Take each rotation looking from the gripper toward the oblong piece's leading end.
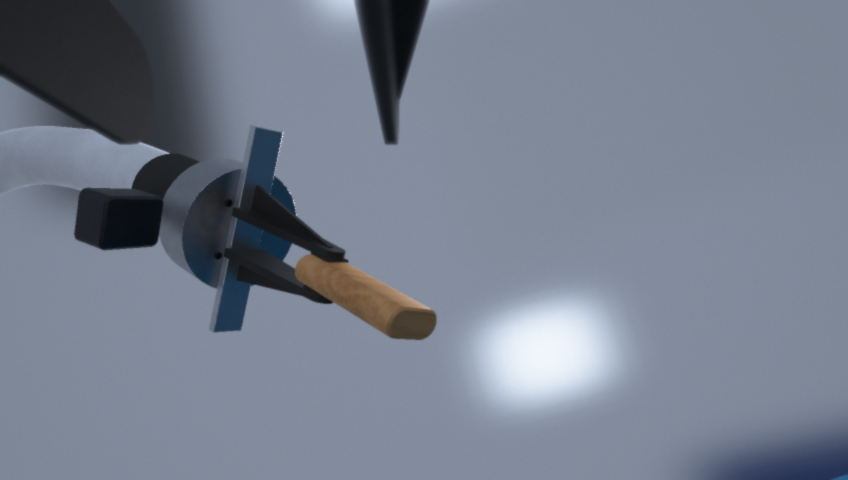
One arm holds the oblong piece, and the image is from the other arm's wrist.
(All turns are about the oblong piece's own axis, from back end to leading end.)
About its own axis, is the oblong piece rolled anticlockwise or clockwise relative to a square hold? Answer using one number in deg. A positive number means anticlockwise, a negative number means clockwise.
+6

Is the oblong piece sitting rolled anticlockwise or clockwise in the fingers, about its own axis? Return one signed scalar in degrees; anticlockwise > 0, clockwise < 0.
+6
